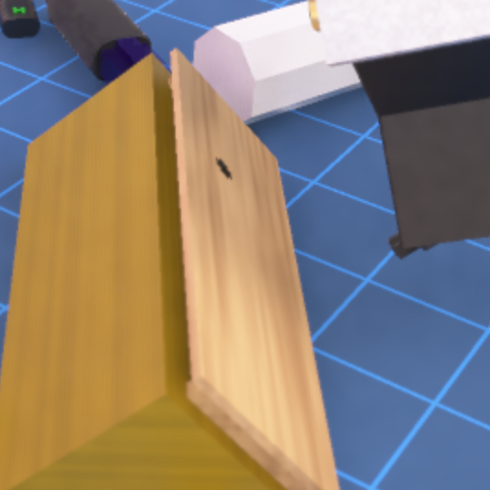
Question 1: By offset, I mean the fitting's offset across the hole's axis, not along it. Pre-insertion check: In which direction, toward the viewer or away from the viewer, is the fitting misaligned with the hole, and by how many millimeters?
Away from the viewer, 3.5 mm
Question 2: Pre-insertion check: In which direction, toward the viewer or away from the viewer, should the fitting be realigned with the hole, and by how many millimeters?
Toward the viewer, 3.5 mm
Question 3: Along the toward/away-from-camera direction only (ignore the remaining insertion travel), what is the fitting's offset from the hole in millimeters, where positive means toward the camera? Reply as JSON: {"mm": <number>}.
{"mm": -3.5}
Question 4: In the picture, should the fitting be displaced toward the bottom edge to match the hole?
No
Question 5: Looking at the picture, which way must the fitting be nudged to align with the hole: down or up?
Up
